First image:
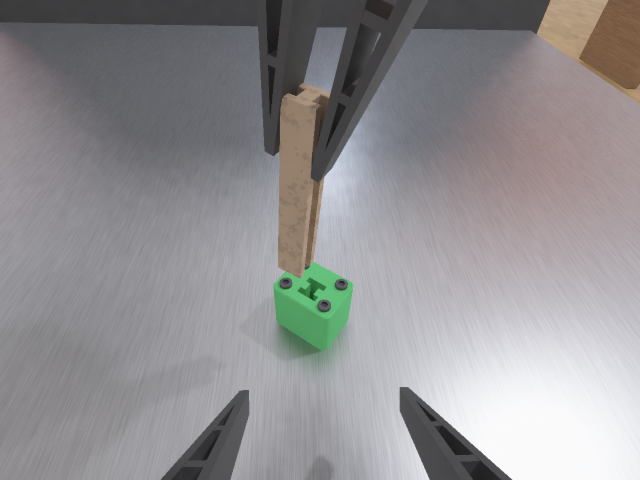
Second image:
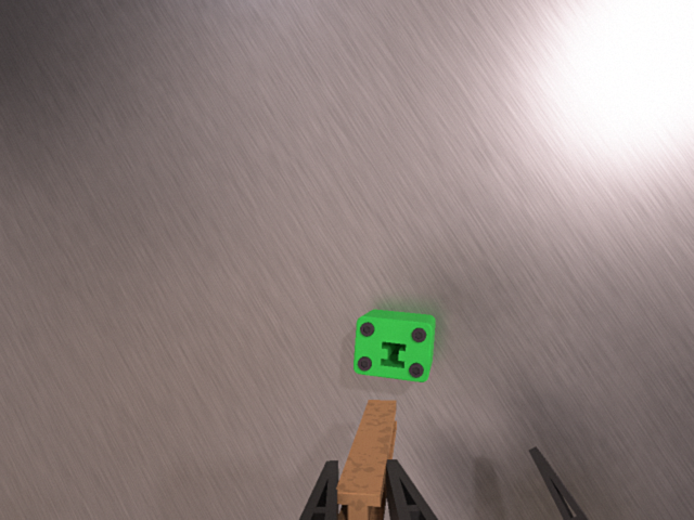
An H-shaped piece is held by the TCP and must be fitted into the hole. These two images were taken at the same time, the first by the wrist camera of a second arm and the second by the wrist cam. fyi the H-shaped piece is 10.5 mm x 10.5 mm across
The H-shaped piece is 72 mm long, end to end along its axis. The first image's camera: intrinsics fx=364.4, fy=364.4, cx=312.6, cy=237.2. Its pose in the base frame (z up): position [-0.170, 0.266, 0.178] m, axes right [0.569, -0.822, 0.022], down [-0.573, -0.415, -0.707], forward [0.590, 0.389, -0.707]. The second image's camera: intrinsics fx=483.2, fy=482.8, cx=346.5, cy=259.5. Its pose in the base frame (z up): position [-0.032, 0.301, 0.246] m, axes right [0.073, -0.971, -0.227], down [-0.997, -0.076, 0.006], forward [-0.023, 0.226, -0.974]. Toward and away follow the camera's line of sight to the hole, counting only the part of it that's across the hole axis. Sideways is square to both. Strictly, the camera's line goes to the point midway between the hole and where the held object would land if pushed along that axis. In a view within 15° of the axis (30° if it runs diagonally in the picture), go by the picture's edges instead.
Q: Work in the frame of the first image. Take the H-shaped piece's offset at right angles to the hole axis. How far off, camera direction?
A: 13.6 mm too close to the camera.
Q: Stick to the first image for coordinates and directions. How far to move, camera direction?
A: 13.6 mm away from the camera.
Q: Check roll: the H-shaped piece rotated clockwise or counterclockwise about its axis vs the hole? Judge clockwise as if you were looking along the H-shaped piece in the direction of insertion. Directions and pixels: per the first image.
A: Counterclockwise
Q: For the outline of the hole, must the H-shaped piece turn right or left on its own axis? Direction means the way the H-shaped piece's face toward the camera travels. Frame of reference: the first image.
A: Left
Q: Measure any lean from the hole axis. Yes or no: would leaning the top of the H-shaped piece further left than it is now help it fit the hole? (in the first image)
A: yes
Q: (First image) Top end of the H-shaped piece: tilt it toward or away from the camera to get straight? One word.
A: away
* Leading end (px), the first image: x=295, y=264
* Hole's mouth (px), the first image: x=312, y=288
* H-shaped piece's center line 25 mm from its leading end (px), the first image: x=299, y=221
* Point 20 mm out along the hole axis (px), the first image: x=312, y=262
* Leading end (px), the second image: x=382, y=413
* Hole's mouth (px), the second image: x=393, y=354
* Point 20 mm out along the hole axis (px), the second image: x=386, y=364
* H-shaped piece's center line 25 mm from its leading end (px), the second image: x=376, y=439
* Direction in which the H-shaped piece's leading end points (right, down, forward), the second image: [0.15, -0.02, 0.99]
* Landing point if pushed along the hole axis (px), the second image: x=394, y=389
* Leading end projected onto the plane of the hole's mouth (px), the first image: x=296, y=312
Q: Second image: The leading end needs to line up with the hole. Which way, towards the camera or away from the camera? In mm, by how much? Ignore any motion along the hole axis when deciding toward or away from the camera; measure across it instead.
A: 13.2 mm towards
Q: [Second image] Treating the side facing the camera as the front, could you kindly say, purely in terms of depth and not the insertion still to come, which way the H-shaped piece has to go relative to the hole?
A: Toward the front
